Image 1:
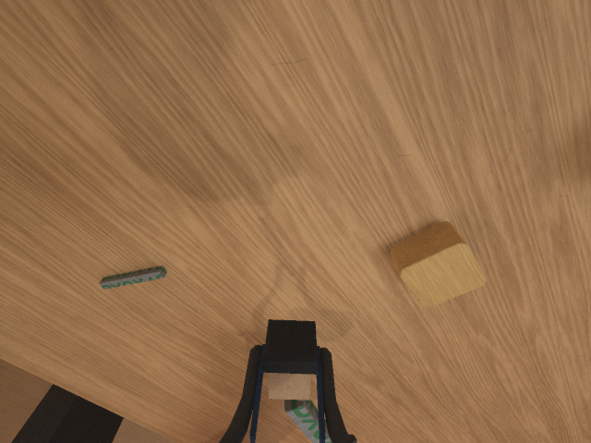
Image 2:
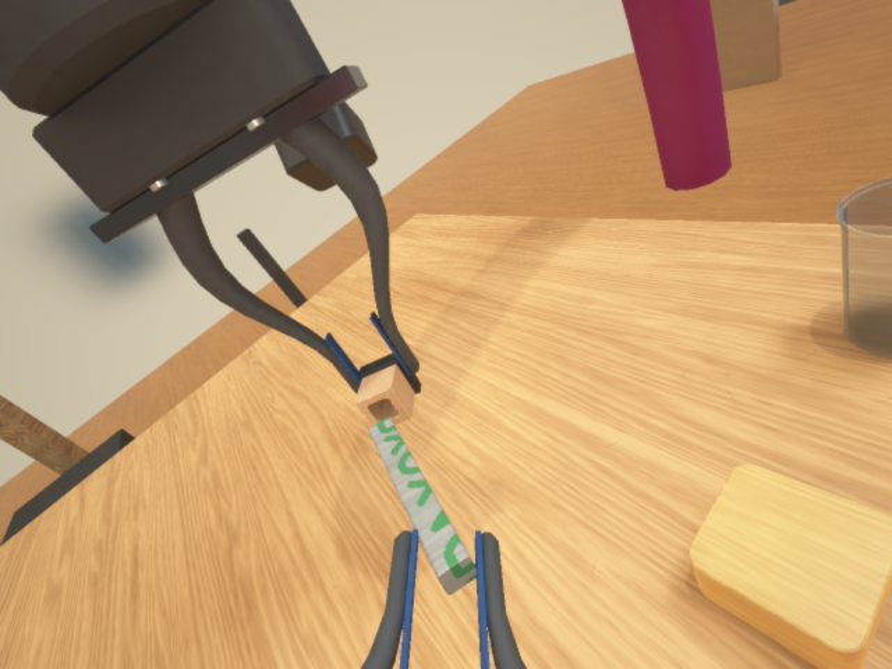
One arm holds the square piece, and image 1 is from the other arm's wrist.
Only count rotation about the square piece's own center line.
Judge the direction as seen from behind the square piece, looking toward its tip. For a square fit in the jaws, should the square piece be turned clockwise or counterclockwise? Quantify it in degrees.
22 degrees clockwise
